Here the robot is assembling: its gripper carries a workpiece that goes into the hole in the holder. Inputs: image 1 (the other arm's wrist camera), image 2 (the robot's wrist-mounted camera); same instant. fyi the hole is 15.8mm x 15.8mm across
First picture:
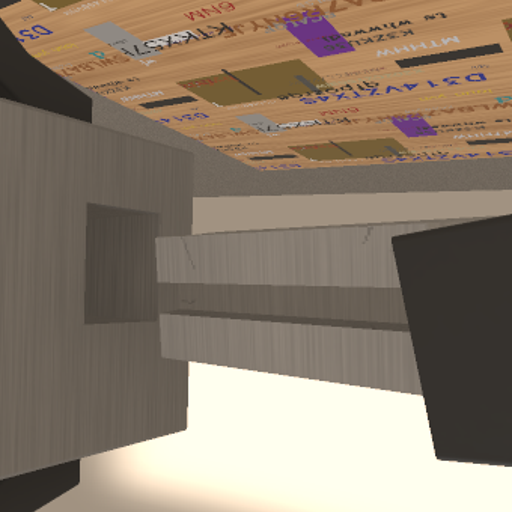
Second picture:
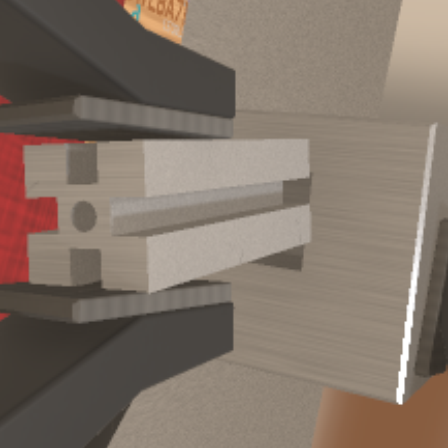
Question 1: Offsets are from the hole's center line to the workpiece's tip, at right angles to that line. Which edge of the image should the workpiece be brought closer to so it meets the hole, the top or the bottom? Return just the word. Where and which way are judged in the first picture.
top

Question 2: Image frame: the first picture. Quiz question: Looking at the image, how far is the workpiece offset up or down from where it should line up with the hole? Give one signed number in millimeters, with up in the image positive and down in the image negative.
-3.3 mm

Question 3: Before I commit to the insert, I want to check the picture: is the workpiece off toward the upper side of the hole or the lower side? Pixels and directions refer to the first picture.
It's off toward the lower side in the picture.

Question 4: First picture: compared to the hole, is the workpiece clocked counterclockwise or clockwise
counterclockwise

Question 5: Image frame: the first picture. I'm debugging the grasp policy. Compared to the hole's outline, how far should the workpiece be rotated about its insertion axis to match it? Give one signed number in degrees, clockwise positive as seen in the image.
7°

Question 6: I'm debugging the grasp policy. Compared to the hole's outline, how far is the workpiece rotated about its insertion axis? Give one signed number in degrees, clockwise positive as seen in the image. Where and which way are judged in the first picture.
-7°

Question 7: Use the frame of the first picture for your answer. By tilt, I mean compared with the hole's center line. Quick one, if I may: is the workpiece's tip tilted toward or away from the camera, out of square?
Away

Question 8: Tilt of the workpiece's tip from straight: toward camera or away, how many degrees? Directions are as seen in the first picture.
Away, 3°

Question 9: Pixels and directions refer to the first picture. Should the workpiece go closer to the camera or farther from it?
Closer
